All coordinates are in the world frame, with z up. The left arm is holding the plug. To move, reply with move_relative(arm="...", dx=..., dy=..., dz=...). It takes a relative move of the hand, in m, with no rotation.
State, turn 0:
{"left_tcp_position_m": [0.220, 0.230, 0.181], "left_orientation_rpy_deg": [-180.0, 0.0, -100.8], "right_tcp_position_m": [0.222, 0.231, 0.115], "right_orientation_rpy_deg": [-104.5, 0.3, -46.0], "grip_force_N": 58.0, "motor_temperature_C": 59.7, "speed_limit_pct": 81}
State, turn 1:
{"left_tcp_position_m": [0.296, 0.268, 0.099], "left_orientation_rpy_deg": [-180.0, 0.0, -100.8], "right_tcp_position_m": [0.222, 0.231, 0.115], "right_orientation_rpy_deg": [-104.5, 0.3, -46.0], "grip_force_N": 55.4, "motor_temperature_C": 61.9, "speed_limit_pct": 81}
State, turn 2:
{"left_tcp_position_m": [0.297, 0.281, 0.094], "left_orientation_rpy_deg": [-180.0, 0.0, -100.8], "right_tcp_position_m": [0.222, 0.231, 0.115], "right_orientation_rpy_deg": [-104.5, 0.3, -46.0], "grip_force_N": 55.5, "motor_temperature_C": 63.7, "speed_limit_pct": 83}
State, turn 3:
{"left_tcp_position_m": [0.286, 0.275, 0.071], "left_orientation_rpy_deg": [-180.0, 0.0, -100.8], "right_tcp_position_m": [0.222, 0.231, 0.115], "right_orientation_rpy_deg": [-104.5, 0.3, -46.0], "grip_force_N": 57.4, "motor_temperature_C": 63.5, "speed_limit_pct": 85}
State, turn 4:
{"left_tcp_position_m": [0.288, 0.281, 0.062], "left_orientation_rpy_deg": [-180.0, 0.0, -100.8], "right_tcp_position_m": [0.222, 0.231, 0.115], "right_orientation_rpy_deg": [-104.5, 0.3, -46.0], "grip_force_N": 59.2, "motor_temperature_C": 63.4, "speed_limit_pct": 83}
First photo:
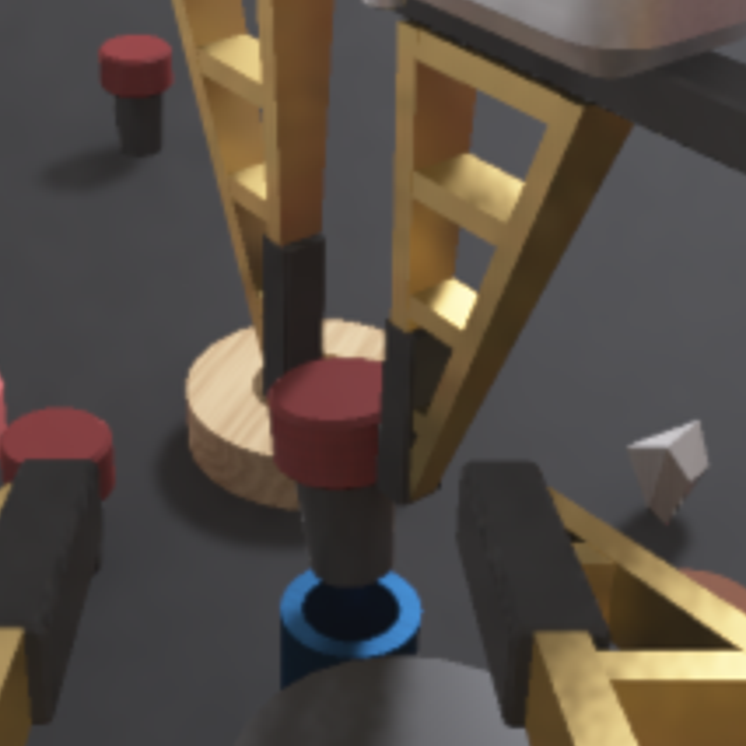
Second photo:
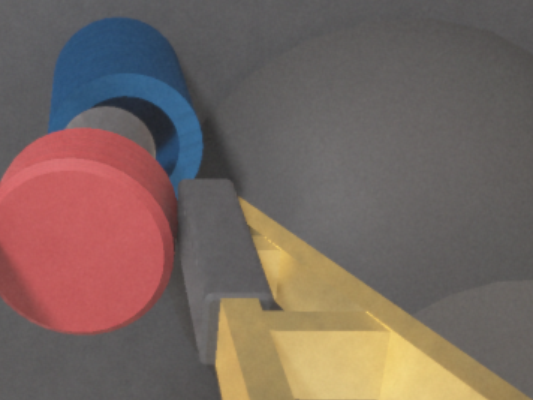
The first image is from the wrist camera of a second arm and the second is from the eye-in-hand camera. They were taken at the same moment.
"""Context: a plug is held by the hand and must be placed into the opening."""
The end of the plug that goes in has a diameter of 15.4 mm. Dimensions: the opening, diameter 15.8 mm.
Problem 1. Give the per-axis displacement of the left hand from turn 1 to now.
[-0.008, 0.013, -0.037]

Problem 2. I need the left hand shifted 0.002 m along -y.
move_relative(arm="left", dx=0.000, dy=-0.002, dz=0.000)
